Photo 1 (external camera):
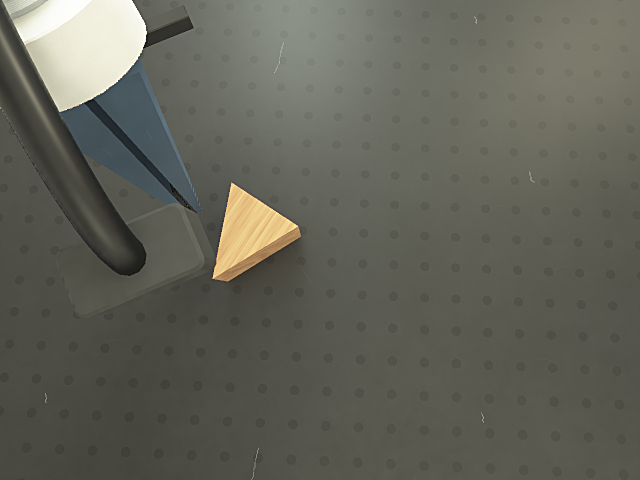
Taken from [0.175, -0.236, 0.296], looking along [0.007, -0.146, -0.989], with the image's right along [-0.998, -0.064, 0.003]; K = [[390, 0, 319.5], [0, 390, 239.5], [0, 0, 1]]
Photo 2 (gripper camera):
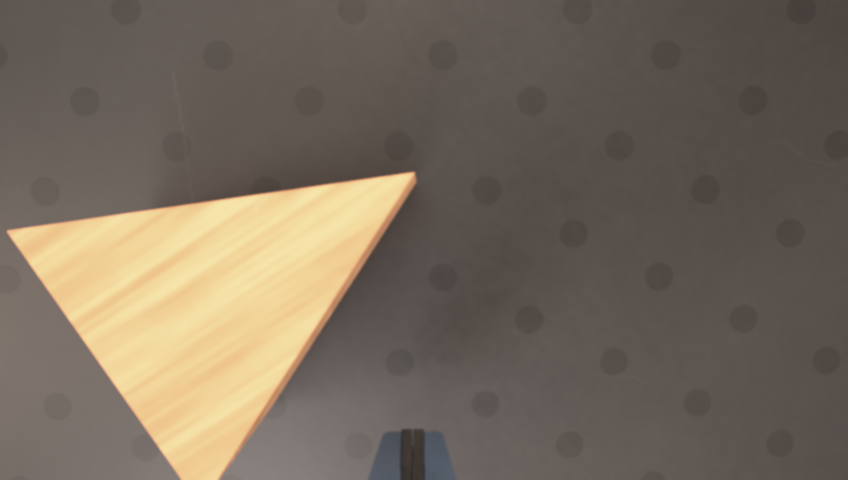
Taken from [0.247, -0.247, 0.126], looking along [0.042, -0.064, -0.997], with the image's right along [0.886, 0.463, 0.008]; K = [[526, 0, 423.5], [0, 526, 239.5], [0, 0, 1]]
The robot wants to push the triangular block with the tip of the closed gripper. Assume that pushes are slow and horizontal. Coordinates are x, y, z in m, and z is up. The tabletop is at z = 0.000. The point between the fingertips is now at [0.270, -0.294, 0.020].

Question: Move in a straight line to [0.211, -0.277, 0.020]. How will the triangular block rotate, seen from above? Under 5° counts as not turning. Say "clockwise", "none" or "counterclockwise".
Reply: clockwise

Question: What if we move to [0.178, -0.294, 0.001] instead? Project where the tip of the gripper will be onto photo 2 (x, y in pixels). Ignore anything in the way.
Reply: [72, 238]
